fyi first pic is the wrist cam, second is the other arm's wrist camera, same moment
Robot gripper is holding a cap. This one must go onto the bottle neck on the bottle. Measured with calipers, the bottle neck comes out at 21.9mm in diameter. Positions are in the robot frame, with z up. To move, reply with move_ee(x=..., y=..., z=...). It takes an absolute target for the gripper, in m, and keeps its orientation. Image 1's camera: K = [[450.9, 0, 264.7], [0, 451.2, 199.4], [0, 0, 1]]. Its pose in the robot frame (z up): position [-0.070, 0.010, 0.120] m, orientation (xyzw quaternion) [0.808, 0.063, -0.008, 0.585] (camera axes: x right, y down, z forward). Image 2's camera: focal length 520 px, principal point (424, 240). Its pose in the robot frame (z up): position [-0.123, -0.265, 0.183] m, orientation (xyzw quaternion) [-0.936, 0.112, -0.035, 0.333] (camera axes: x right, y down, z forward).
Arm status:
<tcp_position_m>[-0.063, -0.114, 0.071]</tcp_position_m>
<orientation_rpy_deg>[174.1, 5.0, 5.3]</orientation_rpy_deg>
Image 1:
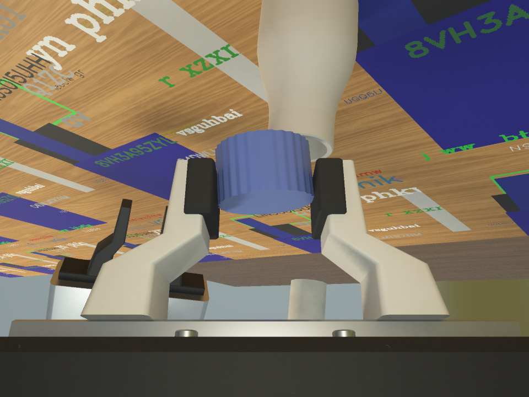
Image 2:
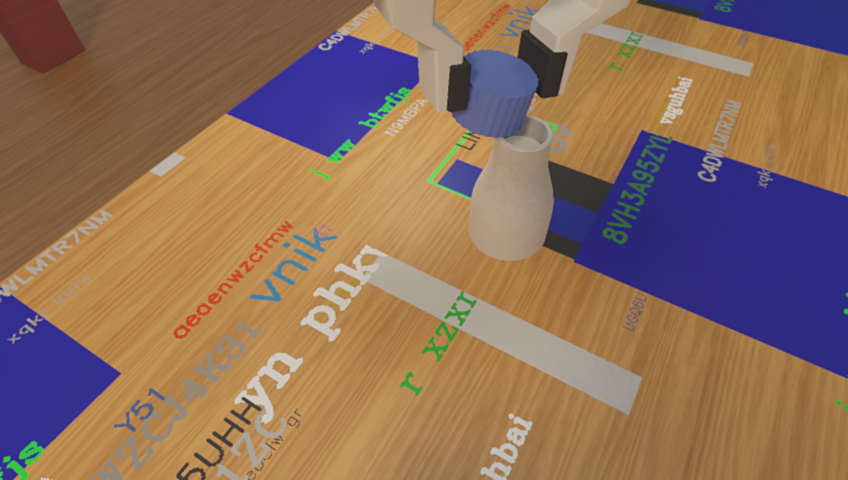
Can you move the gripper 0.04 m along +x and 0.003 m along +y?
move_ee(x=-0.023, y=-0.111, z=0.071)
